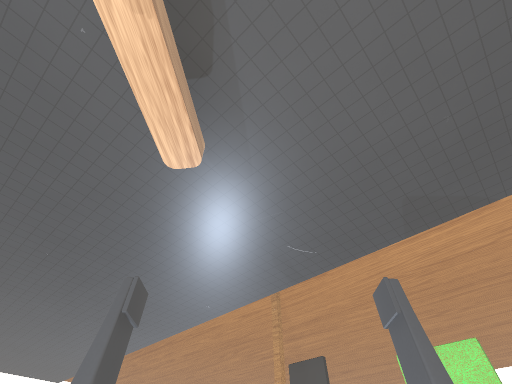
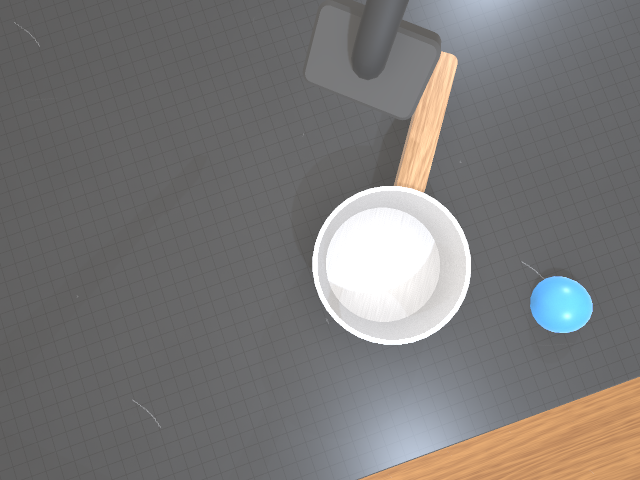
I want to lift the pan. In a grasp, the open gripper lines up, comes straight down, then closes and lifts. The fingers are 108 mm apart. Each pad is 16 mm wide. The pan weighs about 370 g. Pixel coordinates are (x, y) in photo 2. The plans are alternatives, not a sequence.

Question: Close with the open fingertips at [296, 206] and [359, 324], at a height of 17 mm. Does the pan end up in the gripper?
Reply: No.

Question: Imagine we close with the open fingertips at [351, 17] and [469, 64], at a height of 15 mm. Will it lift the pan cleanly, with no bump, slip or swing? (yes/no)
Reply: no
